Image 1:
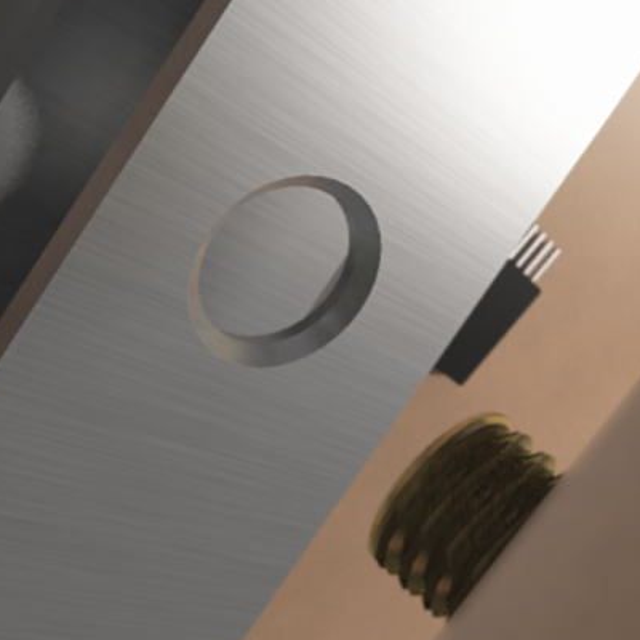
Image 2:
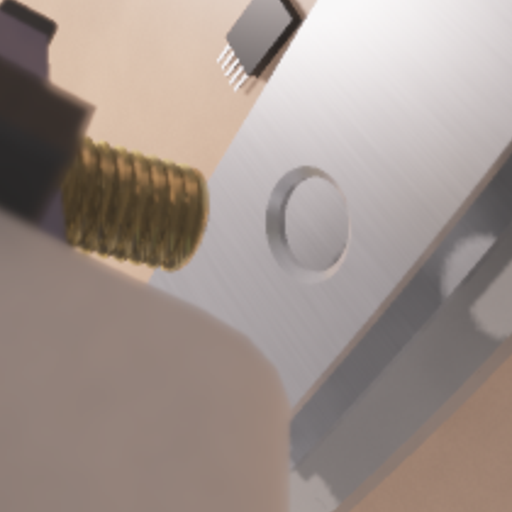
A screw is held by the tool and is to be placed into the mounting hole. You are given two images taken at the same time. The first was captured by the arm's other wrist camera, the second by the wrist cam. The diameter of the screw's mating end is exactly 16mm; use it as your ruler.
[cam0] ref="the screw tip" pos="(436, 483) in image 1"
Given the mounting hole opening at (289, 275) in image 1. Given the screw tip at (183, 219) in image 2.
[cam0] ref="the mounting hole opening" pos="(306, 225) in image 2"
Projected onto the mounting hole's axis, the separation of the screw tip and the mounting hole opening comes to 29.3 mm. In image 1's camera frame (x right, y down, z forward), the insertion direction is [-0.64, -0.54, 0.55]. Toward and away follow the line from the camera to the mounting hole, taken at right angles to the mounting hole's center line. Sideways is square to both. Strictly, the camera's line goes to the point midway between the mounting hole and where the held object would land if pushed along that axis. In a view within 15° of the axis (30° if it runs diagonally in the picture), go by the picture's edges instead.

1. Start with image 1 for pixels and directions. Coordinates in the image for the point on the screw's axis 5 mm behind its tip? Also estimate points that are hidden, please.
(480, 524)
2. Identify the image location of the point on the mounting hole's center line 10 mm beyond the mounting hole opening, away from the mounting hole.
(345, 327)
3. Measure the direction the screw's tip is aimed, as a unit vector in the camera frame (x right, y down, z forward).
[-0.74, -0.62, 0.27]
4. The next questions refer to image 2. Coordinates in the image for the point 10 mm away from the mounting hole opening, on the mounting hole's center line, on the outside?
(263, 228)
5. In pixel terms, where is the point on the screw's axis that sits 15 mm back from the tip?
(88, 196)
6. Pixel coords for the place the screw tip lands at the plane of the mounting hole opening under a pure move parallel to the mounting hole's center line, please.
(321, 212)
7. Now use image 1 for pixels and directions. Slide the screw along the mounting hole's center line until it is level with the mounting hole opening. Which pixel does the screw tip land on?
(257, 307)
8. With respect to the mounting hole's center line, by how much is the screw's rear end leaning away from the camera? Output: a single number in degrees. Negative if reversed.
17.2
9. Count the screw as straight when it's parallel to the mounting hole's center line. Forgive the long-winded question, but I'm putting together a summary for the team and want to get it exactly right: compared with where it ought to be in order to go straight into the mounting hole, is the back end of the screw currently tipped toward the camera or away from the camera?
Away
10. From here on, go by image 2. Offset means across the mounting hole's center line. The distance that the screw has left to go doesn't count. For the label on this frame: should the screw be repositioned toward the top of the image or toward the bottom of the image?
Bottom
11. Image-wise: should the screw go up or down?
Down
